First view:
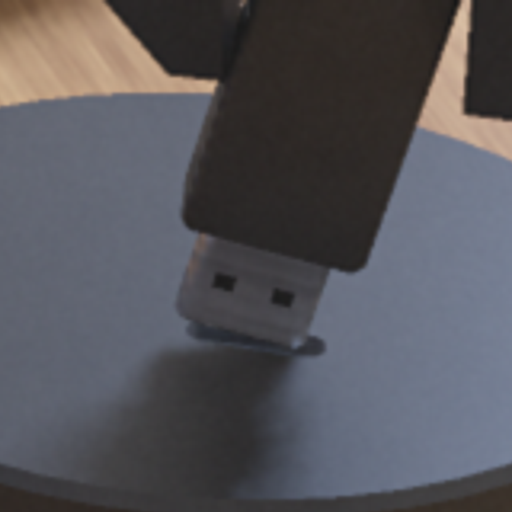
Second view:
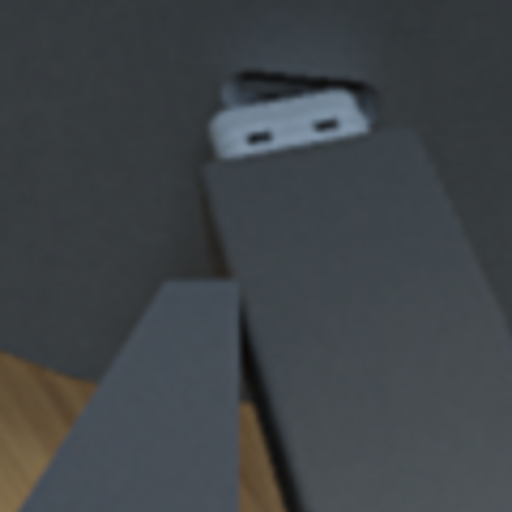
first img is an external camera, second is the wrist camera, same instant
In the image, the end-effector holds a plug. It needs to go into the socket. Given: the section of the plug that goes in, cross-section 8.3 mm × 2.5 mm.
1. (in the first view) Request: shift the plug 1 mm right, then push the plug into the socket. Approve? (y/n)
No. Tilt the plug's rear end 12° left and 2° away from the camera, pivoting on its tip. Turn it 11° clockwise, as seen from its rear end. Then make that move, and push it straight in.
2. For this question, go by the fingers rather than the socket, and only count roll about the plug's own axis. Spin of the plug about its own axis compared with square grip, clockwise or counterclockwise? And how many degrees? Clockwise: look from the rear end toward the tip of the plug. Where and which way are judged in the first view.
counterclockwise, 5°
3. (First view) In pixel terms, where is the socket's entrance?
(256, 338)
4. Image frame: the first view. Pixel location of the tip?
(238, 326)
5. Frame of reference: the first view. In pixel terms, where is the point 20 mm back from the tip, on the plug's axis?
(337, 42)
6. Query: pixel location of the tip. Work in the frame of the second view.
(281, 117)
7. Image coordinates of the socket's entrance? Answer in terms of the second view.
(302, 99)
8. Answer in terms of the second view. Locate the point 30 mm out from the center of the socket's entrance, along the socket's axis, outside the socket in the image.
(299, 466)
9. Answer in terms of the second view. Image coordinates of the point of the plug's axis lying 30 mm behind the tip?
(426, 493)
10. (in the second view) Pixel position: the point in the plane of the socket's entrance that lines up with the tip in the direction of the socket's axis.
(282, 108)
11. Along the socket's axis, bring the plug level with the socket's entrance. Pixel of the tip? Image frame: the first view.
(237, 340)
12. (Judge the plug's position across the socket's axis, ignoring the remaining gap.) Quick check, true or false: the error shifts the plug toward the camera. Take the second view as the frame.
False
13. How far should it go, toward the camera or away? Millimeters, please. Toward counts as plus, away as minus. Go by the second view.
+1 mm
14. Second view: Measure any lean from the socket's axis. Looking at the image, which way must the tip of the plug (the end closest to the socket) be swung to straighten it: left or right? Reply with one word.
right
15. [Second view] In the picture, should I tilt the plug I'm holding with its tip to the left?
No
